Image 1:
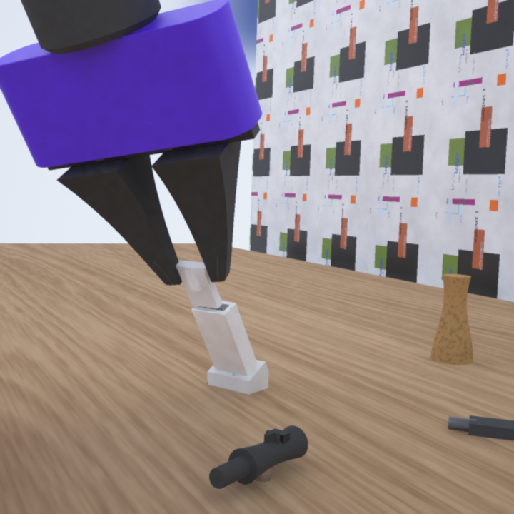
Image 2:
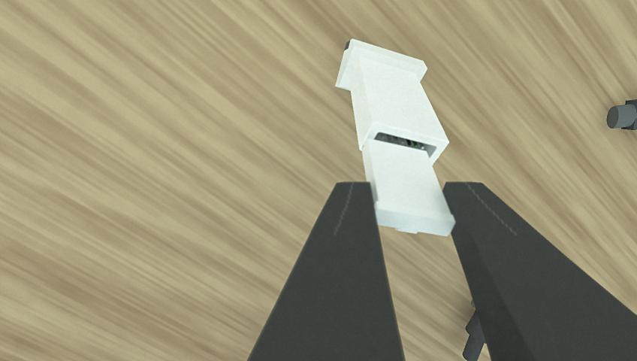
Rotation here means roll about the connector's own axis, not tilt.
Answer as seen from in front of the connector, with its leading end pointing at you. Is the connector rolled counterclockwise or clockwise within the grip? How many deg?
15° counterclockwise
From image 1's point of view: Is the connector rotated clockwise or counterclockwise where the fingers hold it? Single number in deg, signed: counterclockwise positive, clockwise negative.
-15
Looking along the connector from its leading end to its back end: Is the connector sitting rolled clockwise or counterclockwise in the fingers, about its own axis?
counterclockwise
